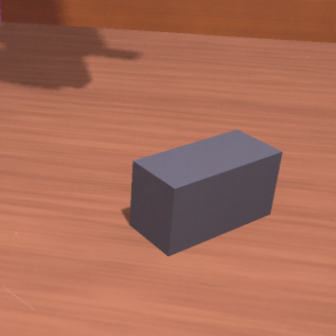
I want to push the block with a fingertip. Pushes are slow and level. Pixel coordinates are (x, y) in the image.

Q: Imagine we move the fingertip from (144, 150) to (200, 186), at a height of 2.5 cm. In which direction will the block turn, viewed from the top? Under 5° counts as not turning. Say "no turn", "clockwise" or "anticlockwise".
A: anticlockwise
